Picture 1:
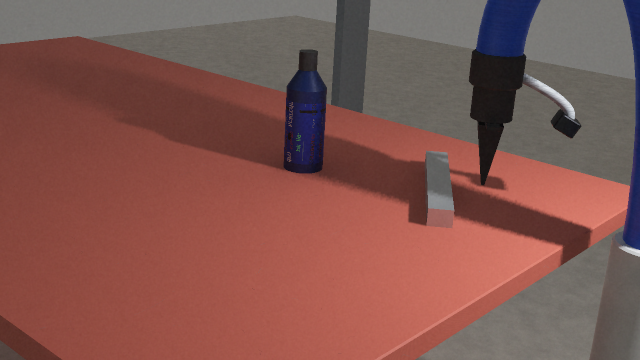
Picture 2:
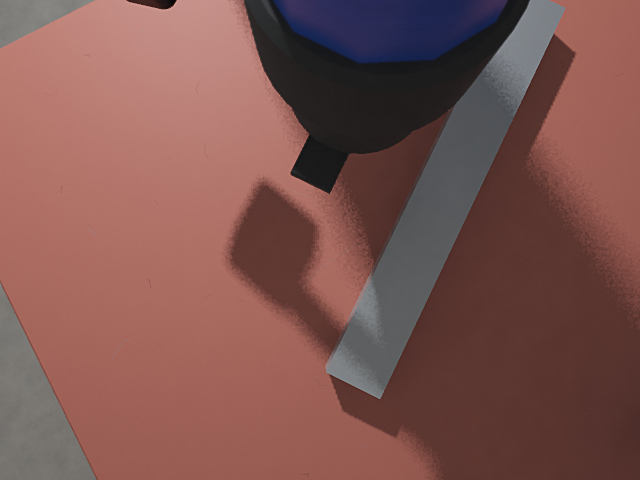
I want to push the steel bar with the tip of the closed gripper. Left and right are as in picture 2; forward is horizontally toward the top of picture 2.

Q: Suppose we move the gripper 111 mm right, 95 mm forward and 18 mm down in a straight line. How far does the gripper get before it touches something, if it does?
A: About 108 mm
